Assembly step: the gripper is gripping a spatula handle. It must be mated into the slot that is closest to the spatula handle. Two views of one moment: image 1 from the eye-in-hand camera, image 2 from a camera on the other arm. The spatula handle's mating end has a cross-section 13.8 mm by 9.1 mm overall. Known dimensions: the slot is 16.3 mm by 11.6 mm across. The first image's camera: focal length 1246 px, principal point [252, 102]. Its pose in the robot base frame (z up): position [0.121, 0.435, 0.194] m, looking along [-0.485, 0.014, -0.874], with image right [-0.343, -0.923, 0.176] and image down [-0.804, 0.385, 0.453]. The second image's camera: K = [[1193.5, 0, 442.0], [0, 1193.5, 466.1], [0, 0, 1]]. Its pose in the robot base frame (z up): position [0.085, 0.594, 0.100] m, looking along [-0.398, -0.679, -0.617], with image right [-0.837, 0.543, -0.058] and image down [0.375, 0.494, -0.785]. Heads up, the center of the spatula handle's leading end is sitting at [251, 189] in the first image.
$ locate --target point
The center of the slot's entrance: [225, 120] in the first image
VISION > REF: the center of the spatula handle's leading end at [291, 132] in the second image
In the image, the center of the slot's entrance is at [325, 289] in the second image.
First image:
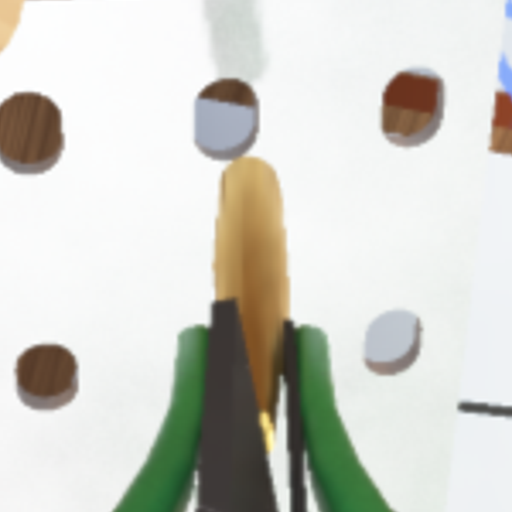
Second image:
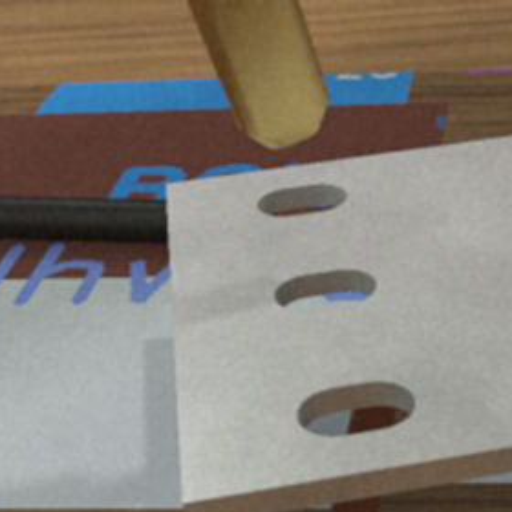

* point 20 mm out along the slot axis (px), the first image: [245, 179]
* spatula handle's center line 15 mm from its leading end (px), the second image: [257, 40]
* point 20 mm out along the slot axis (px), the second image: [309, 170]
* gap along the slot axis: 2.6 cm
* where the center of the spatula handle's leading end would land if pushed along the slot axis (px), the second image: [314, 291]
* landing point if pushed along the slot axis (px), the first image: [225, 111]
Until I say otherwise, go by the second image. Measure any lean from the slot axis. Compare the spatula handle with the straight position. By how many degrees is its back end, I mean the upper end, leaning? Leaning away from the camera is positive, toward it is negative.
-11°
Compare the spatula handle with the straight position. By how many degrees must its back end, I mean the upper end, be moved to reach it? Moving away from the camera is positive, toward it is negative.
+11°
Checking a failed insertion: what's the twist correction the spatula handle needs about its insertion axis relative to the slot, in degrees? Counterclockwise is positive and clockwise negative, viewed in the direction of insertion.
-10°
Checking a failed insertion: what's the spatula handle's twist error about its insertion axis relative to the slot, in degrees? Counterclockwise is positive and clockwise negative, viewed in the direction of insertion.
10°
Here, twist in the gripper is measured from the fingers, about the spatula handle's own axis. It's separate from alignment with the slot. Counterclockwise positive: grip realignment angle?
-10°
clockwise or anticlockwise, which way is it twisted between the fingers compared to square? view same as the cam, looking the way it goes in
anticlockwise
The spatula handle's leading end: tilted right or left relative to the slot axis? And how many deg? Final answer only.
right, 11°
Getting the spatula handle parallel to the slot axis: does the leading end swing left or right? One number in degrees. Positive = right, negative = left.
-11
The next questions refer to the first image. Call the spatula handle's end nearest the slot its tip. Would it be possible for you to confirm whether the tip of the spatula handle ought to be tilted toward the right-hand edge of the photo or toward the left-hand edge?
It ought to be tilted toward the left-hand edge.
